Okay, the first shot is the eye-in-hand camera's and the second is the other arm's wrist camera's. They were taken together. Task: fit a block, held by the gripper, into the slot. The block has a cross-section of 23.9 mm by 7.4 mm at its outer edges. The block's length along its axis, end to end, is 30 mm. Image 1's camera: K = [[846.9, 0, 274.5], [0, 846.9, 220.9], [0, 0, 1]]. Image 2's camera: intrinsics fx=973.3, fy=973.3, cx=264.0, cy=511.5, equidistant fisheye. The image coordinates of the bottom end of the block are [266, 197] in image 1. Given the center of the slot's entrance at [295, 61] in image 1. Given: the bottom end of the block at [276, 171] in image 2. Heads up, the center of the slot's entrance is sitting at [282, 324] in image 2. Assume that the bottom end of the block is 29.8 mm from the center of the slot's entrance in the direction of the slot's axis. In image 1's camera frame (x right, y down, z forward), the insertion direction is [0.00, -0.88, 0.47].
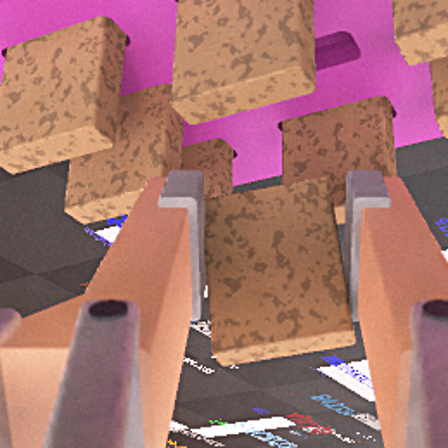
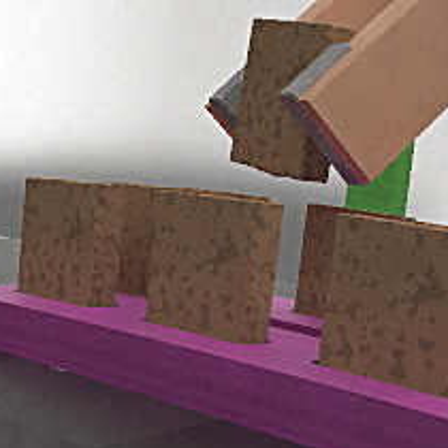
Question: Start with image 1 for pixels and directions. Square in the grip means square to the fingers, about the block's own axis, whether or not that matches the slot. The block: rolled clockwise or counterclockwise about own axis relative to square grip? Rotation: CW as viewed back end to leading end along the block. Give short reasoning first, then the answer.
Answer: Across its leading end, its midline runs from [204, 208] to [329, 185]
Square in the fingers, that would run from [202, 203] to [330, 190]
So it's rolled about 10° counterclockwise
Final answer: counterclockwise

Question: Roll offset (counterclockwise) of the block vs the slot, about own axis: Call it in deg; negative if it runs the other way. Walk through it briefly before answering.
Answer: Across its leading end, its midline runs from [204, 208] to [329, 185]
Matched to the slot, that would run from [210, 215] to [325, 177]
So it's rolled about 15° clockwise
Final answer: -15

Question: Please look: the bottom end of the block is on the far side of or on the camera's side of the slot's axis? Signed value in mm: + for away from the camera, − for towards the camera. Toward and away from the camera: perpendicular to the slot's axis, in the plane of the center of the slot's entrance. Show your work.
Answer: Image 1: leading end at [266, 197], slot at [295, 61]
Image 2: leading end at [276, 171], slot at [282, 324]
Let g be the gap along the axis, d the offset away from image 1's camera, and s the offset to the right in image 1
s ≈ -5.7 mm
In image 1 it looks 24.7 mm out along the axis: 0.78 g + 0.62 d + 0.01 s = 24.7
In image 2 it looks -4.8 mm across the axis (right is positive): -0.88 d + 0.48 s = -4.8
Solving: g = 29.9 mm, d = 2.3 mm
Final answer: 2.3

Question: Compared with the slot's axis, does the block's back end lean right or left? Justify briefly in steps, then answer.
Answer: Leading end at [266, 197]
20 mm back along its center line: [278, 296]
If it were straight, that would be at [266, 296]
The difference has a component of 12.6 px right
At about 5.73 px/mm, that's 12.6 / 5.73 = 2.2 mm
Its back end leans asin(2.2 / 20) = 6° that way, so its leading end points left
Final answer: right
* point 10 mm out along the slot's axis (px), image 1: [296, 102]
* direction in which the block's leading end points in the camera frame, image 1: [-0.11, -0.88, 0.46]
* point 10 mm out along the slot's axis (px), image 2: [288, 274]
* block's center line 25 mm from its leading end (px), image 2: [298, 47]
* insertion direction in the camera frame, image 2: [-0.12, 0.94, 0.33]
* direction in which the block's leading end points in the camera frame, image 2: [-0.17, 0.89, 0.42]
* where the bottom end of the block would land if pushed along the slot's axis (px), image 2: [258, 319]
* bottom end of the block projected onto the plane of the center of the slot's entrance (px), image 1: [267, 68]

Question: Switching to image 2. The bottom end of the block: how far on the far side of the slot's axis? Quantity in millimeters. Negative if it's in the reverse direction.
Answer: 3.9

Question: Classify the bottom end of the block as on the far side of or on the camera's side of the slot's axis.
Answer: far side

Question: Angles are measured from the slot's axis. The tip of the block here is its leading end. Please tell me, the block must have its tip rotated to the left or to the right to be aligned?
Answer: To the right.

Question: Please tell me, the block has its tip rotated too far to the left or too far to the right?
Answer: Too far to the left.
